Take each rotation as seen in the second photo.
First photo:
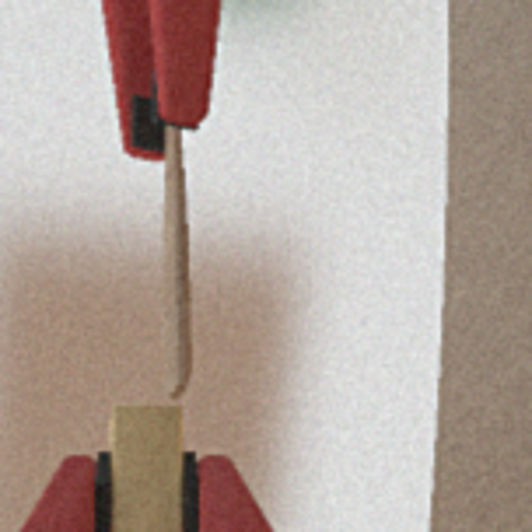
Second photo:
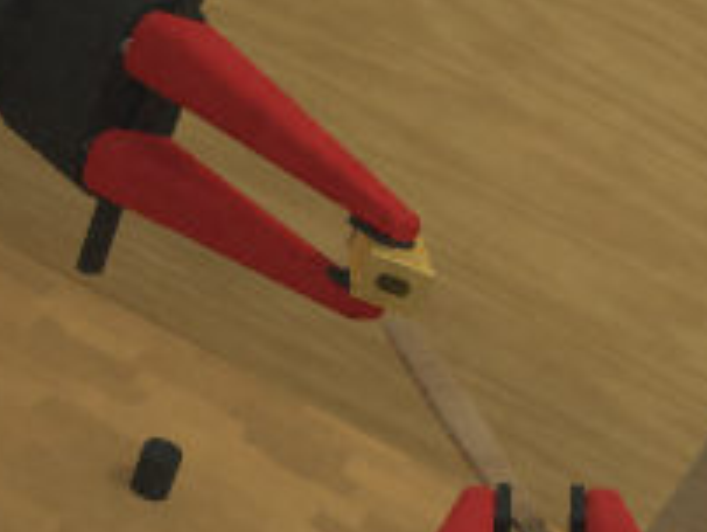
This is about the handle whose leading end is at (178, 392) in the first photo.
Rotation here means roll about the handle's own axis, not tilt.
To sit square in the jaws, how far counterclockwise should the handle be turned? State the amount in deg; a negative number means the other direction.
+2
